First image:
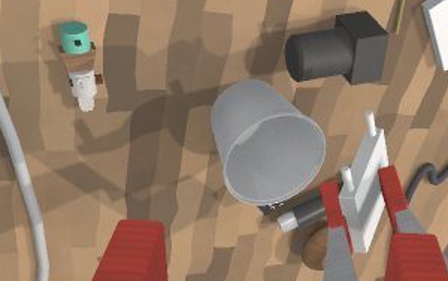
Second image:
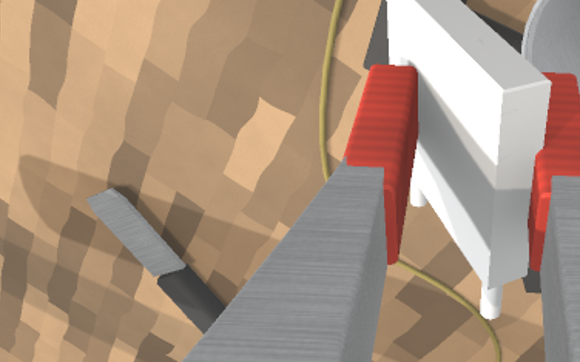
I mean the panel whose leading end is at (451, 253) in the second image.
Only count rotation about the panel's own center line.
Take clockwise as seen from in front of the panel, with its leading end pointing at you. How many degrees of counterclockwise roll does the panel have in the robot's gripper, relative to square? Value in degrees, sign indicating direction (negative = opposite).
-28

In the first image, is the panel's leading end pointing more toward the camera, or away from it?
toward

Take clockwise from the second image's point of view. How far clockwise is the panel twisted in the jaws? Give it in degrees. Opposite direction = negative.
-28

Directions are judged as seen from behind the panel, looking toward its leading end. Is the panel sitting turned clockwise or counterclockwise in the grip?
counterclockwise

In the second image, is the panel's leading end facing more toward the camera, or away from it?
away
